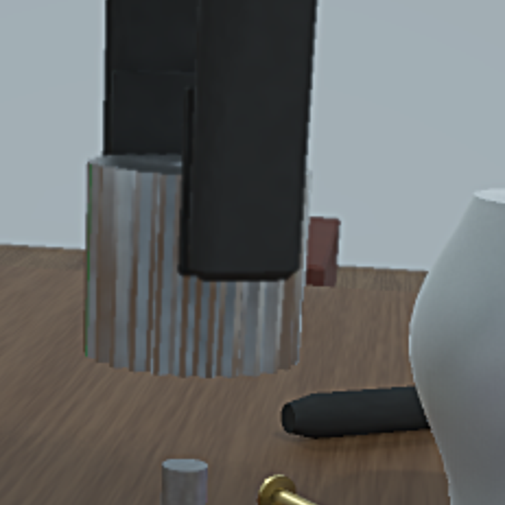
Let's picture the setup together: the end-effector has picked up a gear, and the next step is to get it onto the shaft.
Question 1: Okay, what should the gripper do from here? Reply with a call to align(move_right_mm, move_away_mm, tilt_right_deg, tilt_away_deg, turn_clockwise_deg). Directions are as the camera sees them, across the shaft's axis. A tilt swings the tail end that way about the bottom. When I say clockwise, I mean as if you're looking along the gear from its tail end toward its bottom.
align(-0.1, 0.4, 0, 0, 0)
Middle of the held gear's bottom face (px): [190, 354]
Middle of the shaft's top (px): [185, 464]
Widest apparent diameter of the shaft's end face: 45 px
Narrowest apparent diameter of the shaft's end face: 13 px
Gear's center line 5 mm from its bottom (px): [192, 314]
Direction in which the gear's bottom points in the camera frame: [-0.05, 0.93, 0.36]
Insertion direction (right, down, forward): [-0.04, 0.93, 0.37]
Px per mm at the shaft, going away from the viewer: 2.2
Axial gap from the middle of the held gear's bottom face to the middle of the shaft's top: 14.3 mm
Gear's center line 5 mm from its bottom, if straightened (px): [192, 314]
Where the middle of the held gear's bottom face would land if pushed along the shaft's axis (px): [186, 465]
